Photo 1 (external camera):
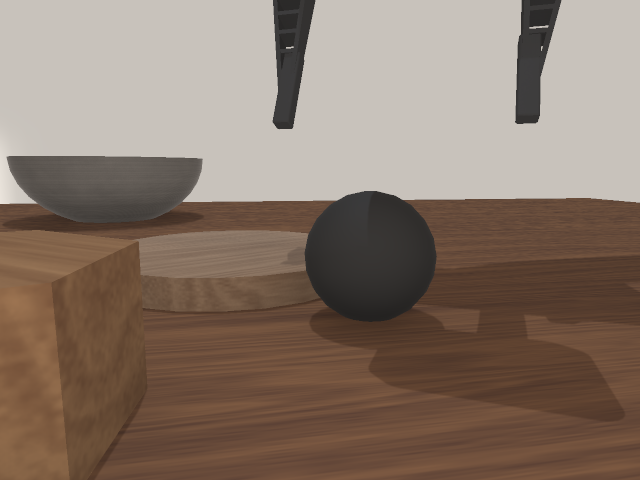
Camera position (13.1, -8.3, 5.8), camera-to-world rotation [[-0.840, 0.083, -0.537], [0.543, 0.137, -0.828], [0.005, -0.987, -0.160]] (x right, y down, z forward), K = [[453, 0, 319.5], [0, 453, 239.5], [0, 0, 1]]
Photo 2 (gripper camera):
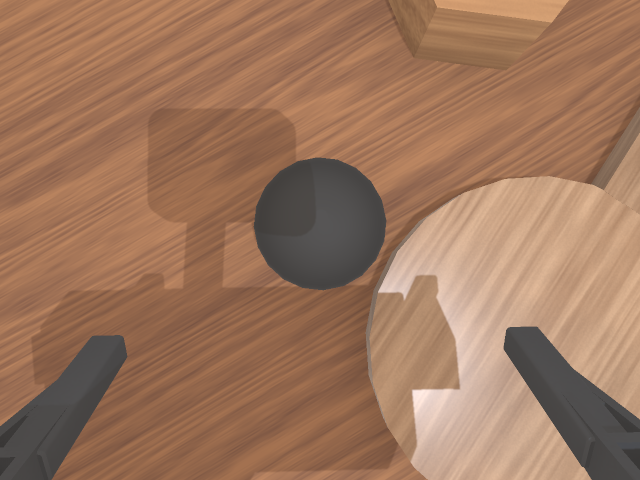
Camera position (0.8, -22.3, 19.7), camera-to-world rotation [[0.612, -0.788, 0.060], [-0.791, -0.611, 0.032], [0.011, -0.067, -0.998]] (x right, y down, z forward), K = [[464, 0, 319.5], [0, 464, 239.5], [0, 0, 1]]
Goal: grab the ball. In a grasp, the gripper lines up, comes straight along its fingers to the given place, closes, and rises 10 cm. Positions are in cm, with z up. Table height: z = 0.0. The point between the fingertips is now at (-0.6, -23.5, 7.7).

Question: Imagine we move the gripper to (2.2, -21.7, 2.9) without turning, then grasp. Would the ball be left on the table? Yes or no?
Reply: No

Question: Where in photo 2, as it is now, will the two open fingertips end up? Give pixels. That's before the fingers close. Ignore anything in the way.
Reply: (190, 233) and (456, 228)

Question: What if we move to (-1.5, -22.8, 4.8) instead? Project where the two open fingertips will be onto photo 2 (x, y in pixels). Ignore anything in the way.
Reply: (126, 340) and (432, 334)

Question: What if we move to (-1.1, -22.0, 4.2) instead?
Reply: (125, 313) and (417, 307)

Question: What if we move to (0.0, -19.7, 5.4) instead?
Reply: (73, 243) and (388, 237)

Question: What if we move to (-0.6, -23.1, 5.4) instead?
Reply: (147, 326) and (464, 320)

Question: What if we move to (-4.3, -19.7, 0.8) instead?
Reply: (63, 332) and (305, 327)

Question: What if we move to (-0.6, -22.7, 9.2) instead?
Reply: (70, 335) and (503, 326)

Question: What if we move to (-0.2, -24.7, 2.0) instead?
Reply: (220, 333) and (475, 327)
